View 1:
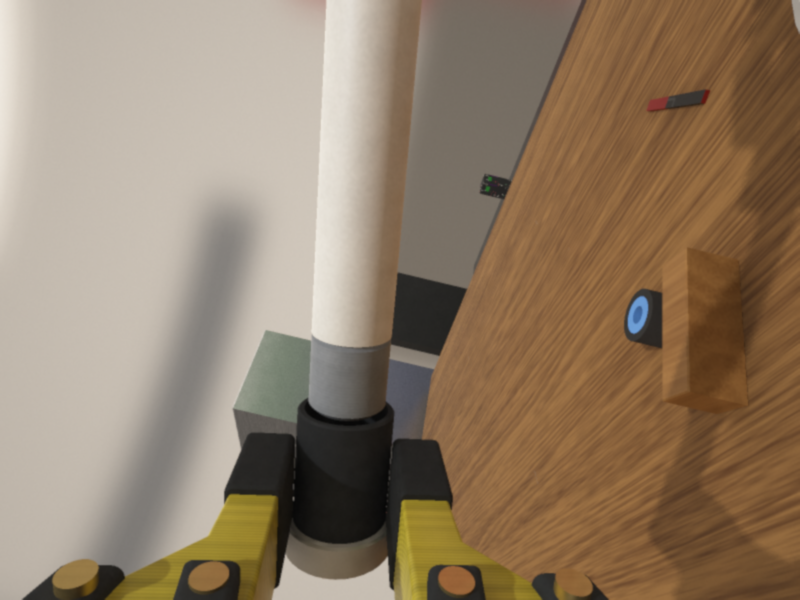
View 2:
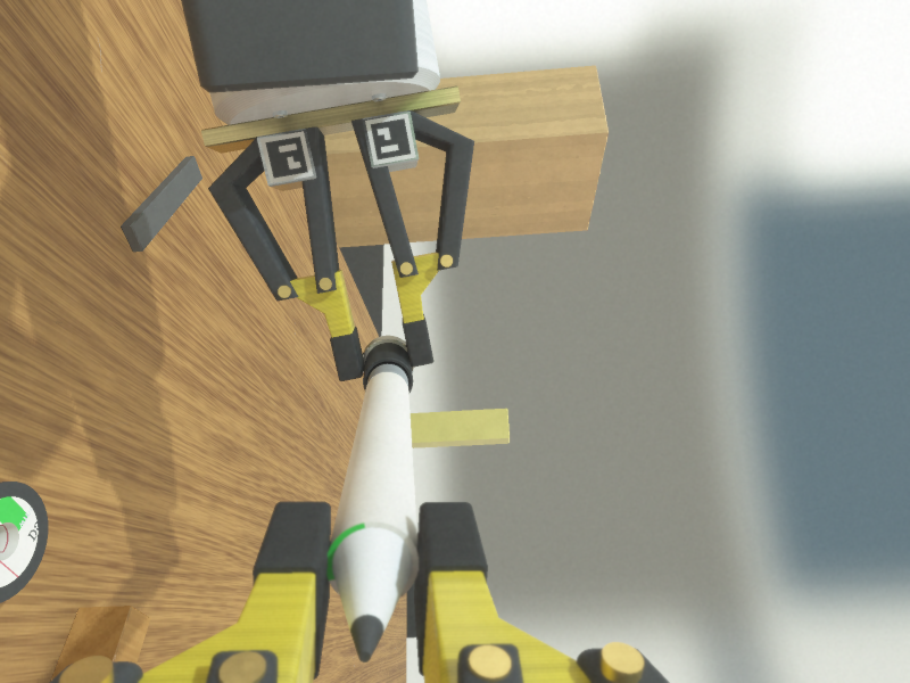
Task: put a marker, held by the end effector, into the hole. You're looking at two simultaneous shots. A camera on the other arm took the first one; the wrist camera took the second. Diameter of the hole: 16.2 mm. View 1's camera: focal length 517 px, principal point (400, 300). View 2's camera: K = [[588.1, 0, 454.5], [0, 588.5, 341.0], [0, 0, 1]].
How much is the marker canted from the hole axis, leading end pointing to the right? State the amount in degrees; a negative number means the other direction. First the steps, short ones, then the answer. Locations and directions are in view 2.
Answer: Leading end at (388, 383)
50 mm back along its center line: (384, 423)
If it were straight, that would be at (388, 437)
The difference has a component of 3.5 px to the left
At about 3.49 px/mm, that's 3.5 / 3.49 = 1.0 mm
Its back end leans asin(1.0 / 50) = 1° that way, so its leading end points to the right
=> 1
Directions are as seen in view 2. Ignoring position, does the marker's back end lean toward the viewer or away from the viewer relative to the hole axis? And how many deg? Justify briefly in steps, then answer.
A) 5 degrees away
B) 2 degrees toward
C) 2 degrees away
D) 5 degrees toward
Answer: If it were straight, the marker would be seen about 18° from end-on
It's seen about 13° from end-on
Its back end leans 18 - 13 = 5° toward the viewer, so its leading end points away from the viewer
=> D
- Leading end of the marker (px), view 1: (347, 404)
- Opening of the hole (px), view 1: (346, 407)
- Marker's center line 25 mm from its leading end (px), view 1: (355, 279)
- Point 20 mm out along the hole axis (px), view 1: (353, 307)
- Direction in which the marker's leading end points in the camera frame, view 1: [-0.09, 0.96, 0.27]
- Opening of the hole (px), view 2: (388, 382)
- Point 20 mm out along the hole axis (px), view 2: (388, 400)
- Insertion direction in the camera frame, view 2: [-0.11, -0.25, 0.96]
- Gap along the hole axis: 0.7 mm
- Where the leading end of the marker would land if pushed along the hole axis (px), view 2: (388, 382)
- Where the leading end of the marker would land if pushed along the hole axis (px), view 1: (346, 407)
